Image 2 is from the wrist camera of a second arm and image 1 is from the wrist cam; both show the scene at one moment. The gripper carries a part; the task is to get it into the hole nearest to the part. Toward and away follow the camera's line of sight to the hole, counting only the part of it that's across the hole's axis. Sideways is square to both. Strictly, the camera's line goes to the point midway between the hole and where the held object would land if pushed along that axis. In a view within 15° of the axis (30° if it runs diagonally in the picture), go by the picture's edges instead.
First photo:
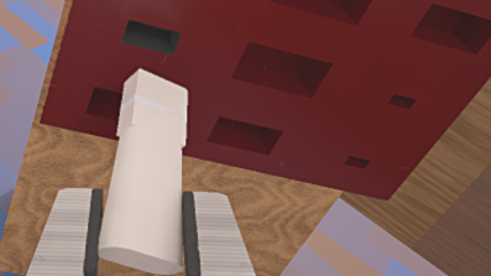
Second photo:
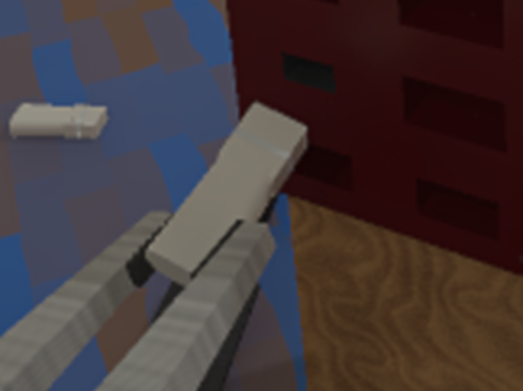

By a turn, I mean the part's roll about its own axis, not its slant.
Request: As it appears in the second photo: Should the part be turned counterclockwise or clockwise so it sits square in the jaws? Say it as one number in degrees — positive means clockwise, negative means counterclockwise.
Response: -30
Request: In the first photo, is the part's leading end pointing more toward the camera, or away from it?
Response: away
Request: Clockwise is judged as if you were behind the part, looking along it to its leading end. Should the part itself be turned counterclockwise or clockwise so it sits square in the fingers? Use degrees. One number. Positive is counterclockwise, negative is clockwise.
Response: 30
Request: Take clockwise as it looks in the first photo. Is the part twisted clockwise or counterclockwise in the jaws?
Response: clockwise
